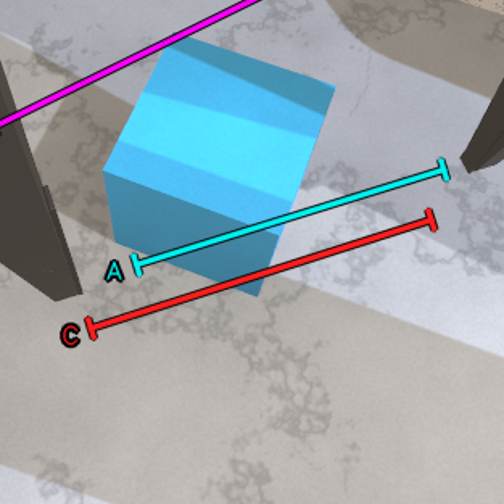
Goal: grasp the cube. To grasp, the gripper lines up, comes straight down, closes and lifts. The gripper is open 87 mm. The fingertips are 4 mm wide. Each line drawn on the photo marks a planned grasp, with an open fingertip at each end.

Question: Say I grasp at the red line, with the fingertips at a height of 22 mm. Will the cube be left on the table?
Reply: Yes
